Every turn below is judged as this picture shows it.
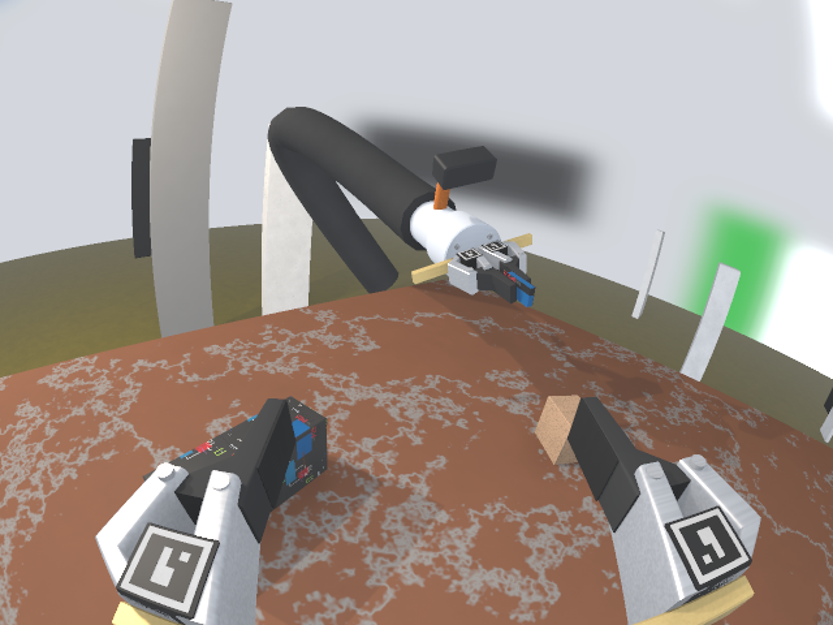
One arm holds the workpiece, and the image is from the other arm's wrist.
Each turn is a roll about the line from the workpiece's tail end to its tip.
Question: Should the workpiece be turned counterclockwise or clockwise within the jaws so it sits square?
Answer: counterclockwise
